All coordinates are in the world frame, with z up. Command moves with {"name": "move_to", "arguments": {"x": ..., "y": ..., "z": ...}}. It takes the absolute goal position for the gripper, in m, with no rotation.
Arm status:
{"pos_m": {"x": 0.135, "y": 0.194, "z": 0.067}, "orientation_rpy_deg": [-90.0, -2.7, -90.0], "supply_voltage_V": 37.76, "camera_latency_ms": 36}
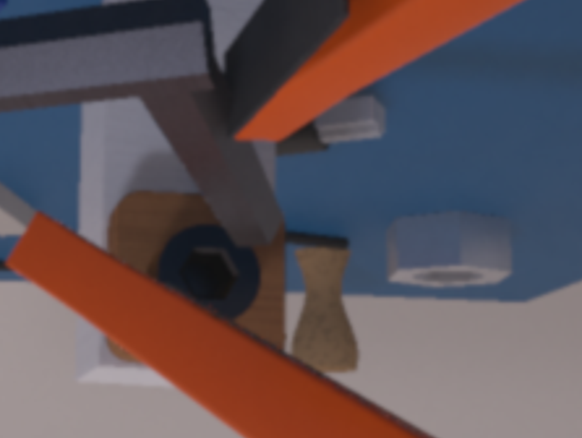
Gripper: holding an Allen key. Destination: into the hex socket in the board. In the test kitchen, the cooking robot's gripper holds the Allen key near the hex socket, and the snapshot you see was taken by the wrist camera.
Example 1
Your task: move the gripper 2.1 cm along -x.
{"name": "move_to", "arguments": {"x": 0.114, "y": 0.194, "z": 0.067}}

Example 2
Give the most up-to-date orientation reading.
[-90.0, -2.7, -90.0]
